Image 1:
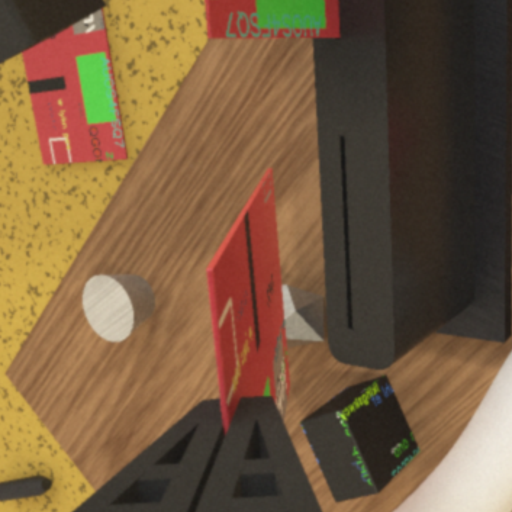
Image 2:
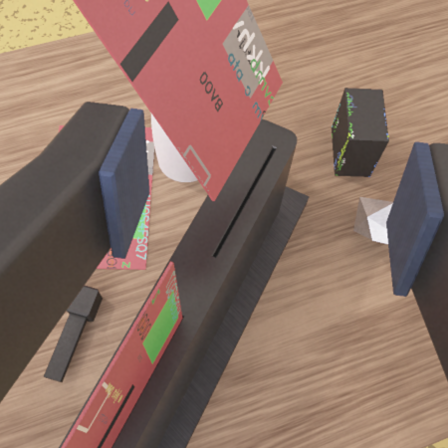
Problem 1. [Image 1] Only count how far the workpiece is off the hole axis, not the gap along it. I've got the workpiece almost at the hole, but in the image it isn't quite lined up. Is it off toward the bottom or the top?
bottom
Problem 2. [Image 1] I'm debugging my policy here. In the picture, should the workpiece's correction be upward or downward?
Upward
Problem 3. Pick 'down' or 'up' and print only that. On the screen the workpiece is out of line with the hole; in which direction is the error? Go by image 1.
down
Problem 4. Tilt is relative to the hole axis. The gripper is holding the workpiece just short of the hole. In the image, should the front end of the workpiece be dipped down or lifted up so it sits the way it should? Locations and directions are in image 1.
down
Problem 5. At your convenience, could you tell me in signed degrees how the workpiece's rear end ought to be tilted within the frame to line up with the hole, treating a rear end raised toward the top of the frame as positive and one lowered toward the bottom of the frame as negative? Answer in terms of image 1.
+12.7°
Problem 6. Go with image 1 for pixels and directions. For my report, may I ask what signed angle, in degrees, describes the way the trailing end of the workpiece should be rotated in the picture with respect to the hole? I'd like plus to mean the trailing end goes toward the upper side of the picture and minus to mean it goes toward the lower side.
+12.7°
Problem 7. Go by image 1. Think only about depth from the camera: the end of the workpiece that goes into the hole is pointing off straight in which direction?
Away from the camera
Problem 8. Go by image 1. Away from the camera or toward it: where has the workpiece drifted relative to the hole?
Toward it
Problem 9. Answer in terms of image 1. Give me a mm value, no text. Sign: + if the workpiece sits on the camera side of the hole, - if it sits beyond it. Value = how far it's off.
0.9
